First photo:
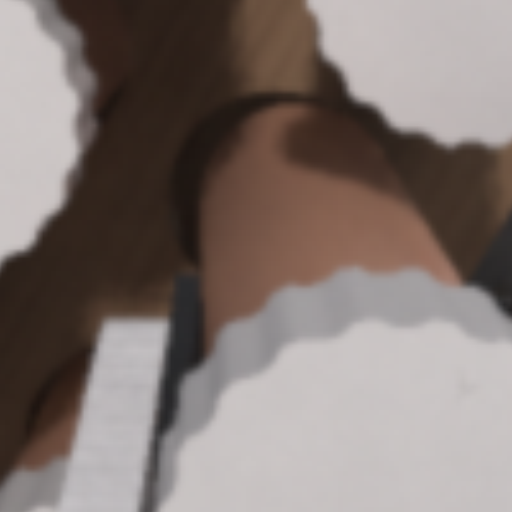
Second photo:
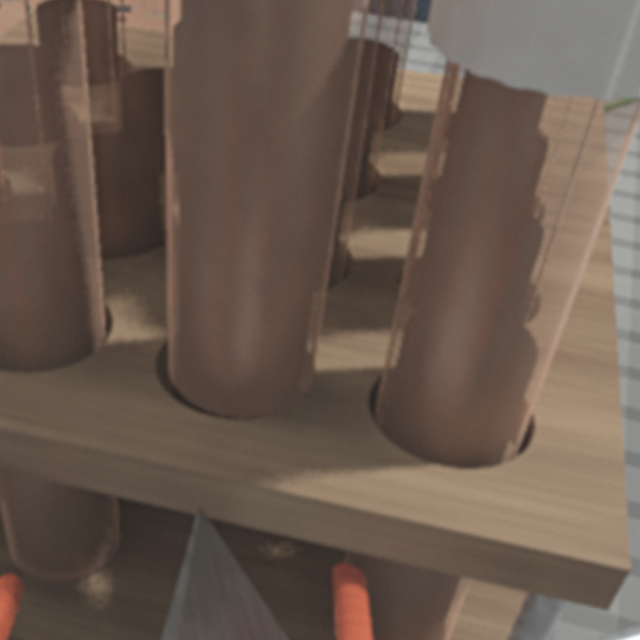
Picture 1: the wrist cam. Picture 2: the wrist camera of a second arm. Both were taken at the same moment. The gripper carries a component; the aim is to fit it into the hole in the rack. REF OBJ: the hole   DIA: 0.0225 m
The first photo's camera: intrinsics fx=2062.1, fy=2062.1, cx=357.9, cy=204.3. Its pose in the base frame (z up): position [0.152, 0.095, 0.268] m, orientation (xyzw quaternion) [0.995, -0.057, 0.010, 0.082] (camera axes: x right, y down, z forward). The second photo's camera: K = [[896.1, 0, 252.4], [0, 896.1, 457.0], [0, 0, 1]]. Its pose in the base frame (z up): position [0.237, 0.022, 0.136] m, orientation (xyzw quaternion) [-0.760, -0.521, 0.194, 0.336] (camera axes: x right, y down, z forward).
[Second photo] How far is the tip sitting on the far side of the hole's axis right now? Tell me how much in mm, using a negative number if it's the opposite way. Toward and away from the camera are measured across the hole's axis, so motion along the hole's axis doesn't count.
-2
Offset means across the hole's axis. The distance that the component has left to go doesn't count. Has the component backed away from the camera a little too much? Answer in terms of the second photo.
No
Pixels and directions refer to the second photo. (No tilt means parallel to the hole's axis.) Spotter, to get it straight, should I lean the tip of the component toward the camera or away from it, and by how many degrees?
Toward the camera, 3°
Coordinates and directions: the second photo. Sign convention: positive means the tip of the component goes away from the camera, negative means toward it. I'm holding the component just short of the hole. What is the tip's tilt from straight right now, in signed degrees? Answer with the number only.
3
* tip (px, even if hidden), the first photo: [297, 198]
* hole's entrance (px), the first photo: [276, 199]
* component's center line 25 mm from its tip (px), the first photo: [310, 244]
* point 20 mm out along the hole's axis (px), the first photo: [274, 232]
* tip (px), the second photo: [241, 371]
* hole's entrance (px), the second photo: [235, 365]
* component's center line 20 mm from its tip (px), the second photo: [249, 249]
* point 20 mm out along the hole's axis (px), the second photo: [242, 239]
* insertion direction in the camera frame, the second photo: [-0.06, 0.71, 0.70]
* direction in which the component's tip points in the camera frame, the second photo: [-0.06, 0.68, 0.73]
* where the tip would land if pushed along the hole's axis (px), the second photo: [240, 375]
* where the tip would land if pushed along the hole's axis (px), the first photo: [297, 197]
